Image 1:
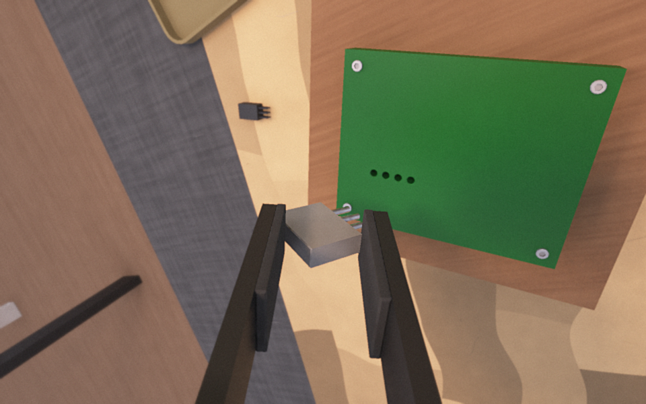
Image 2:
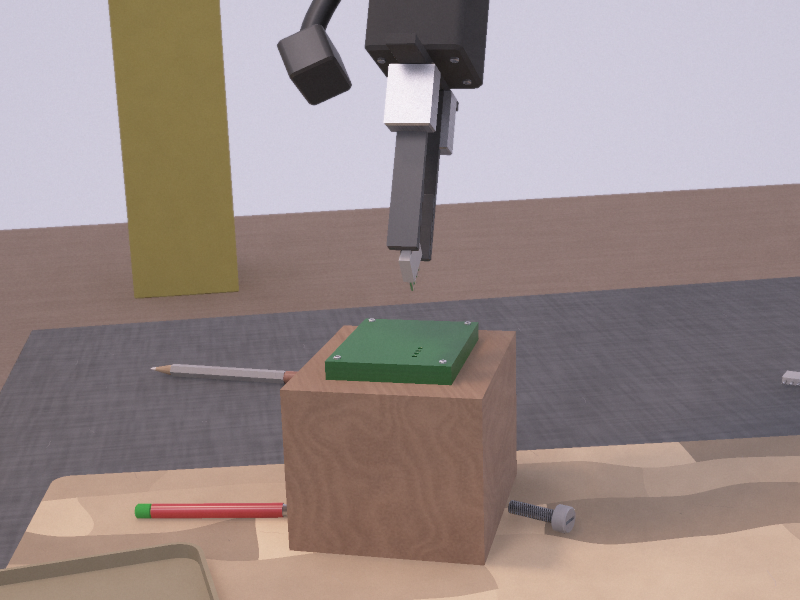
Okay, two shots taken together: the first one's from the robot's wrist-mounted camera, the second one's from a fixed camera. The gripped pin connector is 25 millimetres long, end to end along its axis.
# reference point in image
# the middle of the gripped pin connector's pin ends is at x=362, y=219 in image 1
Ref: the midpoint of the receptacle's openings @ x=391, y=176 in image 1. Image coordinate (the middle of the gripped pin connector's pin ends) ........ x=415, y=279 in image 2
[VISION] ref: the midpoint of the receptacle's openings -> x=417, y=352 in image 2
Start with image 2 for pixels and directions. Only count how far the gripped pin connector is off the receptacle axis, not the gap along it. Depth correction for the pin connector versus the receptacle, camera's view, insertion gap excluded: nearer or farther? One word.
nearer

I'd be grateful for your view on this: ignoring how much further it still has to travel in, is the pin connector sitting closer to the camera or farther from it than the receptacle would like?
farther

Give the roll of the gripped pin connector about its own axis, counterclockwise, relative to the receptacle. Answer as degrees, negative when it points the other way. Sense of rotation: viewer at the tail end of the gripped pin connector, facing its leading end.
-2.2

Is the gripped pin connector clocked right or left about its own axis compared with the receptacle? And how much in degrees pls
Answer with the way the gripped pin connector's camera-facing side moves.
2.2 degrees left

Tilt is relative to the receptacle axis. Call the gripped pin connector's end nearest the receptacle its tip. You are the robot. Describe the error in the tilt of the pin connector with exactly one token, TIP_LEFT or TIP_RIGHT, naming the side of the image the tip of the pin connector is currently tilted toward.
TIP_RIGHT

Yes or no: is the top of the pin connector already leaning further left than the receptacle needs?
yes

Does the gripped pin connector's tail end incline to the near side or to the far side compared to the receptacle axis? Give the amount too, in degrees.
31.5 degrees to the near side

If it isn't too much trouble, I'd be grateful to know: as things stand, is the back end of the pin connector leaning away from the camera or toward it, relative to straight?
Toward
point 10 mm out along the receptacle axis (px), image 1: x=384, y=185
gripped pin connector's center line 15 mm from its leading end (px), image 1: x=322, y=230
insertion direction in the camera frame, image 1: [0.43, -0.38, 0.82]
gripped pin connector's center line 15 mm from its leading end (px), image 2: x=411, y=260
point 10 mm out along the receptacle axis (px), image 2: x=416, y=334
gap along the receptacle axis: 40 mm
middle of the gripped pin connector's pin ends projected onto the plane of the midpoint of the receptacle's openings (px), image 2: x=417, y=350
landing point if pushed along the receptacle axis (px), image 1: x=397, y=177

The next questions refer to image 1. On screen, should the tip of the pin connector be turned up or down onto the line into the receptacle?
up

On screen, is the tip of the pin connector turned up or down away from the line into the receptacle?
down

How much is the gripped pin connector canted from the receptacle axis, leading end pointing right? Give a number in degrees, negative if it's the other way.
32.2
